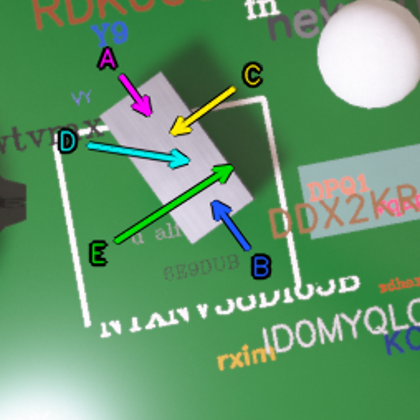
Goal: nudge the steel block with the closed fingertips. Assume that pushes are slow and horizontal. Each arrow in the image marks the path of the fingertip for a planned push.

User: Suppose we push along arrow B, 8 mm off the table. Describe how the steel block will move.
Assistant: It slides along with almost no turn.
